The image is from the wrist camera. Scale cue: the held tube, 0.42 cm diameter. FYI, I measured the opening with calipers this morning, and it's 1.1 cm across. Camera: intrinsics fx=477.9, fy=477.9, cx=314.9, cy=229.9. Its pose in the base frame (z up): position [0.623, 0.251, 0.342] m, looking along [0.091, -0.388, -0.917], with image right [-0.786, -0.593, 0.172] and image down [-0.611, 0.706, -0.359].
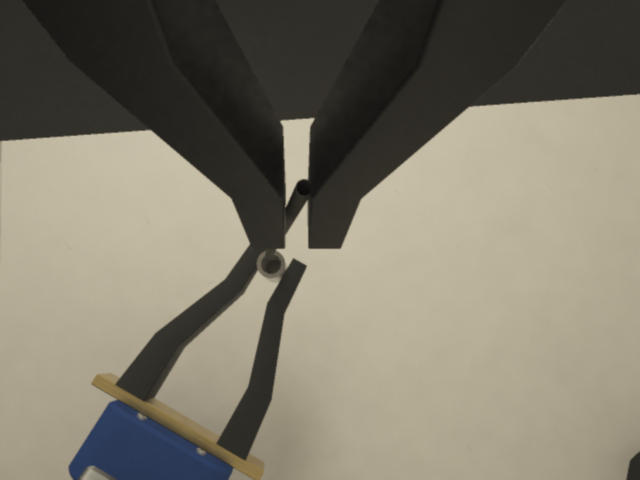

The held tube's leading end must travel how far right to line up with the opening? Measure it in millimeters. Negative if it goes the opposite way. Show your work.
Tip at (268, 255), opening at (271, 264)
Gap along the axis ≈ 11.4 mm
Pushed straight in, it lands at (270, 257)
Its miss has a component of 0.7 px left
Scale that way ≈ 1.81 px/mm
Offset = 0.7 / 1.81 = 0.4 mm
=> +0.4

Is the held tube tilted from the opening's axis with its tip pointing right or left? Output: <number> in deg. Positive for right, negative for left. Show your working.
Tip at (268, 255)
50 mm back along its center line: (275, 243)
If it were straight, that would be at (259, 241)
The difference has a component of 15.9 px right
At about 2.35 px/mm, that's 15.9 / 2.35 = 6.8 mm
Its tail end leans asin(6.8 / 50) = 8° that way, so its tip points left
=> -8

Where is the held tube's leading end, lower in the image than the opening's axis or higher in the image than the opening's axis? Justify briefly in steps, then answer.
Tip at (268, 255), opening at (271, 264)
Gap along the axis ≈ 11.4 mm
Pushed straight in, it lands at (270, 257)
Its miss has a component of 6.6 px up in the image
Scale that way ≈ 1.8 px/mm
Offset = 6.6 / 1.8 = 3.7 mm
=> higher

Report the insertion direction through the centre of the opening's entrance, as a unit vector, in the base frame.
[0.00, -0.26, -0.97]

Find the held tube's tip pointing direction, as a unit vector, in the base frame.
[0.11, -0.18, -0.98]

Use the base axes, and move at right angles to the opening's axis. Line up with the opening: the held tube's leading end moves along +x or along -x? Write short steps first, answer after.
Move right ≈ 0.4 mm, along [-0.79, -0.60, 0.16]
Move down in the image ≈ 3.6 mm, along [-0.62, 0.76, -0.20]
x: 0.4 × -0.79 + 3.6 × -0.62 = -2.5 mm
=> -x

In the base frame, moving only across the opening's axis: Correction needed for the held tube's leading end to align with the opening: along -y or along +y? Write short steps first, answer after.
Move right ≈ 0.4 mm, along [-0.79, -0.60, 0.16]
Move down in the image ≈ 3.6 mm, along [-0.62, 0.76, -0.20]
y: 0.4 × -0.6 + 3.6 × 0.76 = 2.5 mm
=> +y
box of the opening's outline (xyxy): [261, 254, 281, 274]
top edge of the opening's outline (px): (271, 254)
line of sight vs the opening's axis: 7°
